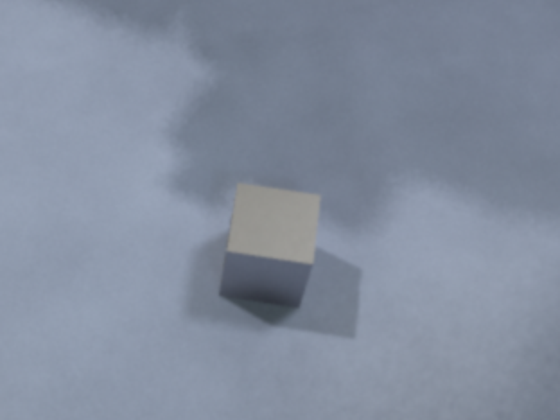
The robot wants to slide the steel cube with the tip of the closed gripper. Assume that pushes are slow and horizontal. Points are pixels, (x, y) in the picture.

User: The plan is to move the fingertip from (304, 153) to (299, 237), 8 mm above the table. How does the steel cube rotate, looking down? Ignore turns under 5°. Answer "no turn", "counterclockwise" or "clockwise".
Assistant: clockwise

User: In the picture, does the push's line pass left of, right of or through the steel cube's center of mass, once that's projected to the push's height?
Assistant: Right of it

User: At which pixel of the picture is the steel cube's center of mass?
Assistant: (268, 246)
